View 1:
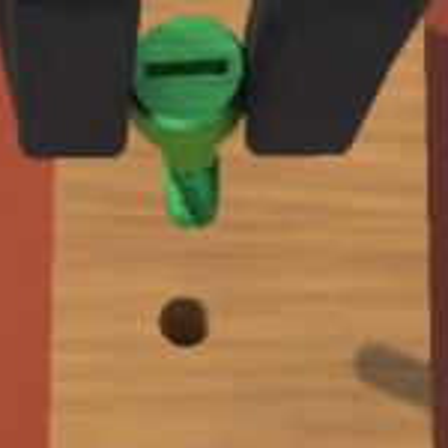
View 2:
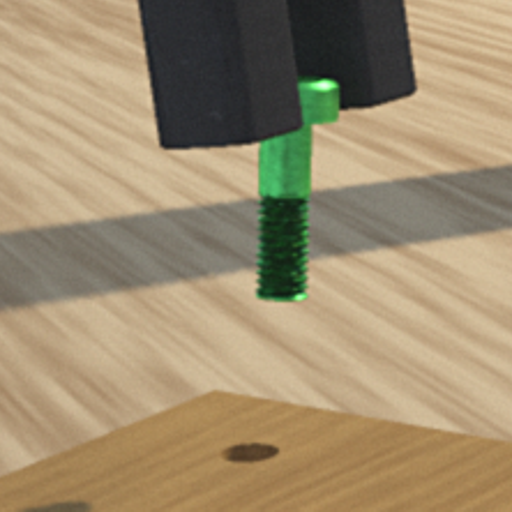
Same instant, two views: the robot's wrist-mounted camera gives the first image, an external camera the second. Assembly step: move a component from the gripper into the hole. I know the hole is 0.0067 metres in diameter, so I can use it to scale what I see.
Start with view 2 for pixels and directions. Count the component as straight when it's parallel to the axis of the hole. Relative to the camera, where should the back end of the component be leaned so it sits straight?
Toward the camera

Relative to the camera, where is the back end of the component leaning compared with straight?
Away from the camera

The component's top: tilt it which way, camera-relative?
Toward the camera.

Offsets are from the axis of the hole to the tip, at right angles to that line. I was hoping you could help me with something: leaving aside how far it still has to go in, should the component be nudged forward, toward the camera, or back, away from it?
back

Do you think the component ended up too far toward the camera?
Yes

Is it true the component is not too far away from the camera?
Yes

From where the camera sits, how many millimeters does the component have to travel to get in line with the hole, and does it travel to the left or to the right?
4 mm, to the left

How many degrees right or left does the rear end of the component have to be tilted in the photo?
4.4° left.
